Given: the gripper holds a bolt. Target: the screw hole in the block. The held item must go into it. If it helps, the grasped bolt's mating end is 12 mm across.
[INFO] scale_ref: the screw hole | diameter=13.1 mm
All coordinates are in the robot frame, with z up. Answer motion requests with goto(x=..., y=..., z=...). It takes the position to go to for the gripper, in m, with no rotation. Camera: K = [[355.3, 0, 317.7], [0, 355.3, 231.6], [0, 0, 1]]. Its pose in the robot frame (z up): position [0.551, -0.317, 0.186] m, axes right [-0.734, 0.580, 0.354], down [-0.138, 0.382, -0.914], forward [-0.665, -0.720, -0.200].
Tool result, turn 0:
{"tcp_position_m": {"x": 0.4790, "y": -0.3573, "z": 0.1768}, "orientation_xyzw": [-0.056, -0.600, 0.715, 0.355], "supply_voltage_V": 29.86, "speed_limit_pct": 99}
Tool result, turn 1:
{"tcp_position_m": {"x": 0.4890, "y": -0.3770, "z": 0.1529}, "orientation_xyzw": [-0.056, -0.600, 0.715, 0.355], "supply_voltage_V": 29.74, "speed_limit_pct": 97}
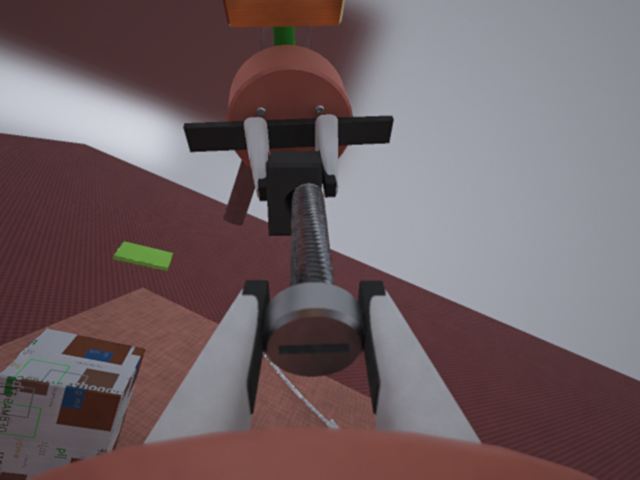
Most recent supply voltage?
29.74 V

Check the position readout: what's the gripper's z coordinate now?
0.1529

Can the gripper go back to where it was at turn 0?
goto(x=0.4790, y=-0.3573, z=0.1768)

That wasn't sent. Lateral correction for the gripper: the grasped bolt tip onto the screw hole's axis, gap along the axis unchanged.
goto(x=0.4890, y=-0.3782, z=0.1429)
